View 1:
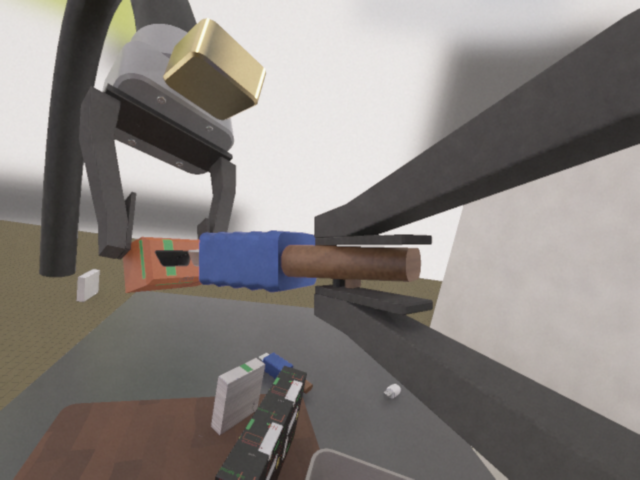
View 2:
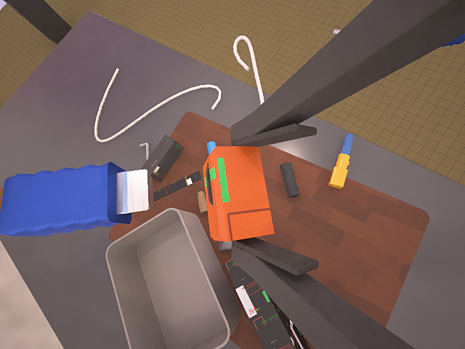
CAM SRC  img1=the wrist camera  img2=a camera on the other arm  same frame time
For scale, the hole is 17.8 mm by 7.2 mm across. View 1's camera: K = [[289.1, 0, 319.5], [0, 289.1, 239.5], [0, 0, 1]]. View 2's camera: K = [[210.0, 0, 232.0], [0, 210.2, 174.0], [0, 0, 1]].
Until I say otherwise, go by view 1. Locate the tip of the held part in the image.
[205, 257]

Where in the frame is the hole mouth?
[175, 258]

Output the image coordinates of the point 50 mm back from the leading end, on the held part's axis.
[297, 260]

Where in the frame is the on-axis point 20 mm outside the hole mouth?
[199, 247]

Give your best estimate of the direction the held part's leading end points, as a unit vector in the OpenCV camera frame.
[-0.85, 0.01, 0.53]

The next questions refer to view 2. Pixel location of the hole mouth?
[208, 184]

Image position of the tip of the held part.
[150, 190]

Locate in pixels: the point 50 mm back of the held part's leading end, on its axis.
[27, 207]

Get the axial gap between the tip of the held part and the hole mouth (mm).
24.2 mm

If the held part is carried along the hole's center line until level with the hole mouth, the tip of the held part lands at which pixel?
[206, 185]

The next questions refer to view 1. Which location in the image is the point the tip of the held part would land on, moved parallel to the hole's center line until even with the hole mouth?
[174, 269]

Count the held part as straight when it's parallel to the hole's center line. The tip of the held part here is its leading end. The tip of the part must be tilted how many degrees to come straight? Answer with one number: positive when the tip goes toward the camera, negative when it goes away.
+5°

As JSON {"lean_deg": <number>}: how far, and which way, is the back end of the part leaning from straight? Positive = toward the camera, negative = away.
{"lean_deg": 5}

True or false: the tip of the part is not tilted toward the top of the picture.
False

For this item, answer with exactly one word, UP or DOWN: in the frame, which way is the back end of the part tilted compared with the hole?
DOWN

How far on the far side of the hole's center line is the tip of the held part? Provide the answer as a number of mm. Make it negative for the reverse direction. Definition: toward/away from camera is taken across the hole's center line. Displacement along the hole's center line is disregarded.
-2.7

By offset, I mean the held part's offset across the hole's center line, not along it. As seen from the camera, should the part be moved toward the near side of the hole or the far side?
far

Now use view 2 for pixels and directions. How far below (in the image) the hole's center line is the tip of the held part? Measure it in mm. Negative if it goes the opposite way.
0.4
